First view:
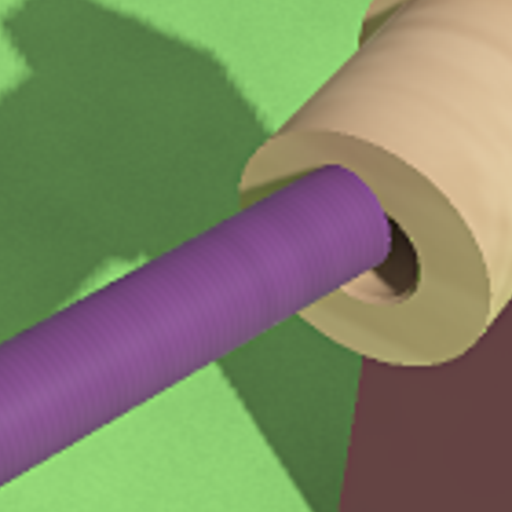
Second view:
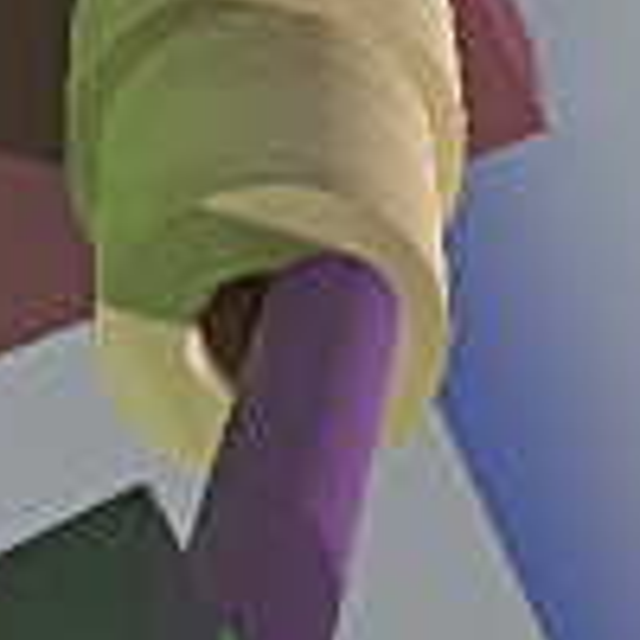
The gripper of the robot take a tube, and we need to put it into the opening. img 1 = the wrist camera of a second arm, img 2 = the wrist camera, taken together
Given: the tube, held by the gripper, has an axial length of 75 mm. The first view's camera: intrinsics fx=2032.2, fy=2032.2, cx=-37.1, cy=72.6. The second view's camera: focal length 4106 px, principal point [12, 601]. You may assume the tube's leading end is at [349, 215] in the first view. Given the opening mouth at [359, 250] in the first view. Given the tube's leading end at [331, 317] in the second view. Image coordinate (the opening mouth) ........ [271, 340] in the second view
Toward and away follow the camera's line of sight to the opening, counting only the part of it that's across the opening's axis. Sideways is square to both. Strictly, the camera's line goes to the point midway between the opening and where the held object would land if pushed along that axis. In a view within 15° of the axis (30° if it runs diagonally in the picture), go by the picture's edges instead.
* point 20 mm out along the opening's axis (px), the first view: [200, 428]
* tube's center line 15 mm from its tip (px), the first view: [180, 311]
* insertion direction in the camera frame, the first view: [0.62, -0.51, 0.59]
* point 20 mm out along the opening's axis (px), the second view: [278, 548]
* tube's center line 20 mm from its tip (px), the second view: [300, 436]
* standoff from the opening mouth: 0.0012 m
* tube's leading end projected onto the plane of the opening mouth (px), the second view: [331, 306]
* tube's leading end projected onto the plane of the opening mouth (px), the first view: [358, 205]
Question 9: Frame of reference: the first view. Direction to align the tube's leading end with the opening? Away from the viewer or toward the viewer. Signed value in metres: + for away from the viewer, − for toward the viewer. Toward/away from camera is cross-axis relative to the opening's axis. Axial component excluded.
0.0033
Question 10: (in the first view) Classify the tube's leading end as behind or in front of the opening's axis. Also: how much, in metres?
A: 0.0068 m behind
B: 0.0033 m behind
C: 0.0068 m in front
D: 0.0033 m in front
D
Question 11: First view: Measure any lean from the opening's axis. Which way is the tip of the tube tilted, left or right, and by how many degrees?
Right, 15 degrees
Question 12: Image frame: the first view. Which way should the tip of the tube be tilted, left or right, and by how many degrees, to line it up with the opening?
Left, 15 degrees
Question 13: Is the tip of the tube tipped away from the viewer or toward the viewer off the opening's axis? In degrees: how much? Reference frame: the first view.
6° toward
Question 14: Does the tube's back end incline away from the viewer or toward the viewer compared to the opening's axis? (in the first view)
away
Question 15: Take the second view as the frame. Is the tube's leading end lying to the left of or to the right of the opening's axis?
right
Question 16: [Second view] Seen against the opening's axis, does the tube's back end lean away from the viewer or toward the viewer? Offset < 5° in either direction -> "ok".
toward
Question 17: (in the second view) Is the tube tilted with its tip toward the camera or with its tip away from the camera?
It's tilted 15° with its tip away from the camera.
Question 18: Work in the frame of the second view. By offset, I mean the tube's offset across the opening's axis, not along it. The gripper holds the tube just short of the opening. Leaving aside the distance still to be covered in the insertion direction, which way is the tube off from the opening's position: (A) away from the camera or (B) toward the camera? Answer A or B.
B
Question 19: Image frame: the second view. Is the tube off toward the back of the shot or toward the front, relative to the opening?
Toward the front
